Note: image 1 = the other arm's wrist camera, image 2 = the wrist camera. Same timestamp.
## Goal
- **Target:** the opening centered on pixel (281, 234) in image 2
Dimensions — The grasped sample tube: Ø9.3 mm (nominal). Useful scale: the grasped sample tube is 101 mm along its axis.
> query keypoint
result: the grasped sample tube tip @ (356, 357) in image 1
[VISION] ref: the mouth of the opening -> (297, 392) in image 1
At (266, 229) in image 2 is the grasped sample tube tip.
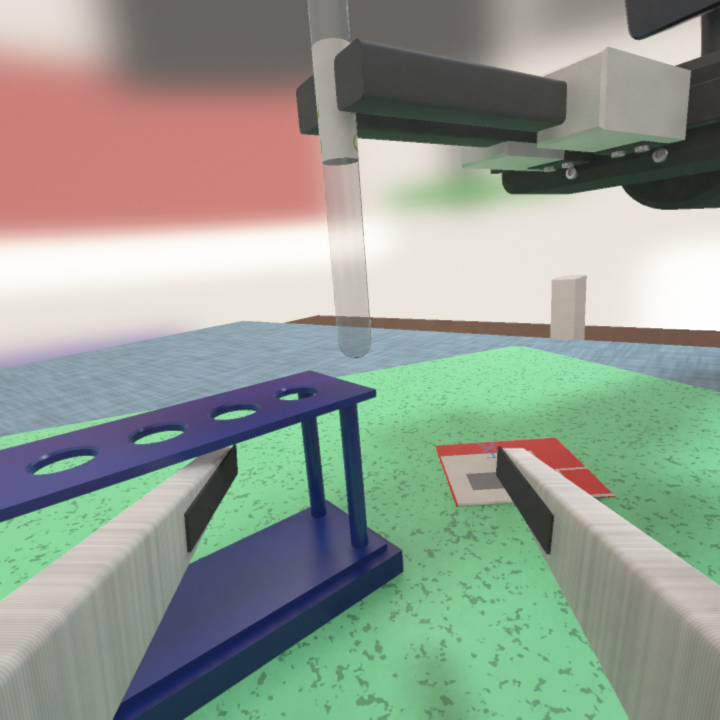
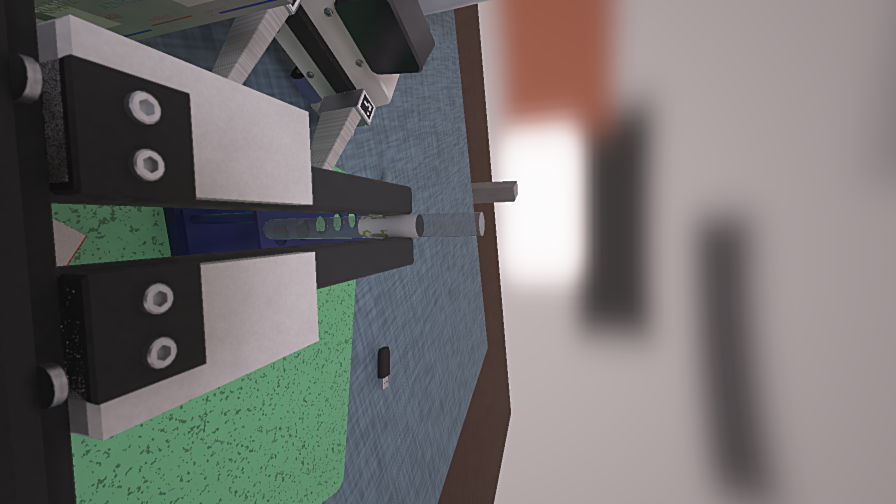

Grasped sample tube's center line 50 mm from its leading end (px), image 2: (362, 227)
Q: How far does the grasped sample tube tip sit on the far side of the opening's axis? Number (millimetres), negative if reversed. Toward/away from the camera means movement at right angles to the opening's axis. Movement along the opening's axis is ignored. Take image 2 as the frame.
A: -17.6
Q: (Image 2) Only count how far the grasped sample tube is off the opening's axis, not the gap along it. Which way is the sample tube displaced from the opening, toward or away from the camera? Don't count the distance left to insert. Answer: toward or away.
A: toward
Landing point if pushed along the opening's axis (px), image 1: (358, 380)
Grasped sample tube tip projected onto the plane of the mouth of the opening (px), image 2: (254, 229)
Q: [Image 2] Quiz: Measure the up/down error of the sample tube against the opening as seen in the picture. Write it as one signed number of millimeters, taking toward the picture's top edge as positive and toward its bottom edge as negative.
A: +2.3 mm
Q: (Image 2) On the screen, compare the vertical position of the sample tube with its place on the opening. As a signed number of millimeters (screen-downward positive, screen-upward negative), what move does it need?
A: +2.3 mm
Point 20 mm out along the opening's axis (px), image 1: (288, 317)
